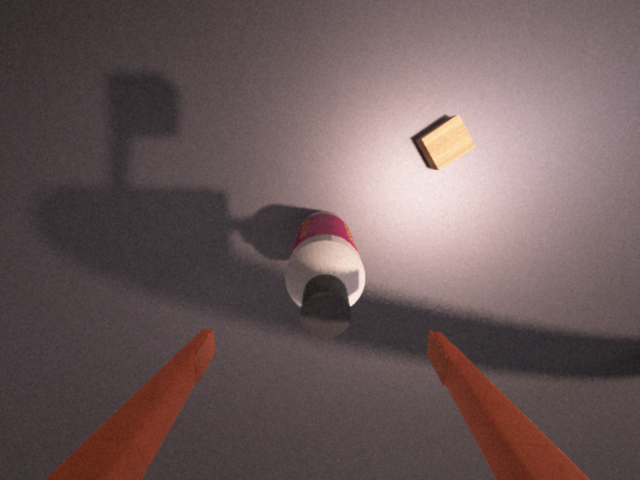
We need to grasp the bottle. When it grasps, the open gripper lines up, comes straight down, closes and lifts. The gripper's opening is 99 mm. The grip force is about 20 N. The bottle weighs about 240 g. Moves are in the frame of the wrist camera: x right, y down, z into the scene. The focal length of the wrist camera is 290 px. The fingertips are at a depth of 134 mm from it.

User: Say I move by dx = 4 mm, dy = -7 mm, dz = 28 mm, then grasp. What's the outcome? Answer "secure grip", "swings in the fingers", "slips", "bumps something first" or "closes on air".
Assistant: secure grip

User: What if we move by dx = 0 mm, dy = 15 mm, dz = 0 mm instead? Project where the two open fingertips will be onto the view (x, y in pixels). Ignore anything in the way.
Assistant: (214, 373) and (427, 375)

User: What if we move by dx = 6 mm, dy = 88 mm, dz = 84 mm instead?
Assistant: (262, 418) and (394, 420)

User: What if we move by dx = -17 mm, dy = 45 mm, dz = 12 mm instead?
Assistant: (189, 420) and (385, 423)

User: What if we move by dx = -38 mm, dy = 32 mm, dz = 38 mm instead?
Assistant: (173, 372) and (340, 374)

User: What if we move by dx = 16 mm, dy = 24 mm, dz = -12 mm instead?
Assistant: (241, 406) and (475, 409)

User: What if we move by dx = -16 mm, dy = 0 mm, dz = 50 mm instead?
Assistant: (218, 312) and (374, 314)

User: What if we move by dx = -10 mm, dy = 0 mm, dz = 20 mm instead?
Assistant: (209, 327) and (395, 329)

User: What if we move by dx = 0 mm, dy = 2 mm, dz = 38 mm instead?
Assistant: (237, 322) and (404, 324)
